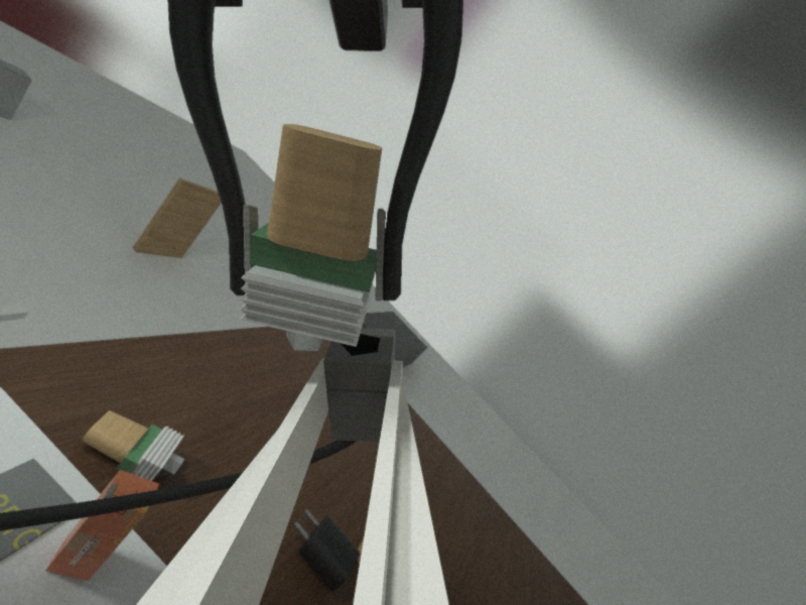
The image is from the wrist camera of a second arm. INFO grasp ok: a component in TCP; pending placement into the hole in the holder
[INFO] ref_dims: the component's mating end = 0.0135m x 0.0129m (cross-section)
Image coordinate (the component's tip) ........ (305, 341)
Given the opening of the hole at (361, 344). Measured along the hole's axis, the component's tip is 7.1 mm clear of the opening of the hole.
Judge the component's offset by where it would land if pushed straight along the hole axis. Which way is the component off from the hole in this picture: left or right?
left
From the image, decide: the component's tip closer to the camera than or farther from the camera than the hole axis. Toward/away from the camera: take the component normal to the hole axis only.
closer
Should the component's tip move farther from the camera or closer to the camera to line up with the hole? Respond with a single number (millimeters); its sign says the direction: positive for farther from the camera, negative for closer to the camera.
5.0
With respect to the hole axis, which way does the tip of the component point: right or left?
left
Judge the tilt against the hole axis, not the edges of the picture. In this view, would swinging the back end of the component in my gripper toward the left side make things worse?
No
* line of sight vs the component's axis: 55 degrees
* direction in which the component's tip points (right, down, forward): [-0.23, 0.86, 0.45]
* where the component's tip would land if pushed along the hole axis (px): (307, 357)
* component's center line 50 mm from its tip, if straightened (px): (287, 199)
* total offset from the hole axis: 20.9 mm
